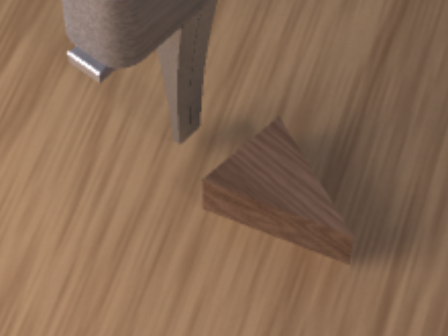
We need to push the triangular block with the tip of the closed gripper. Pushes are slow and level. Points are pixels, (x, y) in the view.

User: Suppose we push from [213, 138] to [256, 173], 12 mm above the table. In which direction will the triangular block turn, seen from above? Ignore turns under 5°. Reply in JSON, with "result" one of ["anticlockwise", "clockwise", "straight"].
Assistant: {"result": "straight"}
